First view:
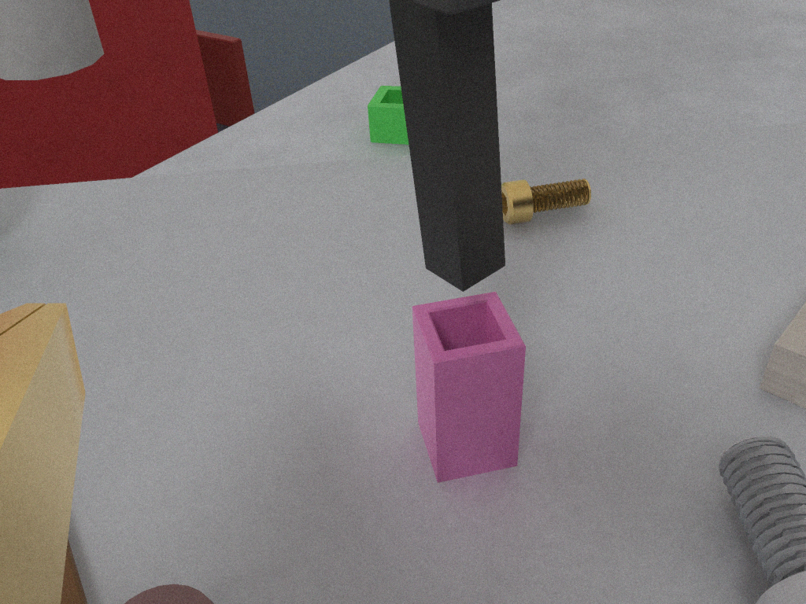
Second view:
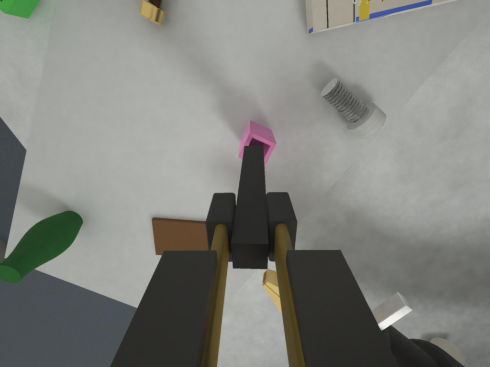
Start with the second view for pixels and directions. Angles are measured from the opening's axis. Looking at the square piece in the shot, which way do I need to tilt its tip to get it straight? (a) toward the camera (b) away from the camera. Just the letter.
b
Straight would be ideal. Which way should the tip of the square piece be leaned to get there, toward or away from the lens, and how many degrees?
Away from the lens, 4°
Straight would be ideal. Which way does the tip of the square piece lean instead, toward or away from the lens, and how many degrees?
Toward the lens, 4°
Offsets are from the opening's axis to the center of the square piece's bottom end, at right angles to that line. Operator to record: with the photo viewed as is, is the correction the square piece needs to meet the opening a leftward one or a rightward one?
Rightward
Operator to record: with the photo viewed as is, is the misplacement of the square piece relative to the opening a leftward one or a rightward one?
Leftward
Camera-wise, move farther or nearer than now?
Farther
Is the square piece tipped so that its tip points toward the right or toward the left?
Its tip points toward the right.
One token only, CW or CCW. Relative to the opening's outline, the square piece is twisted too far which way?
CCW
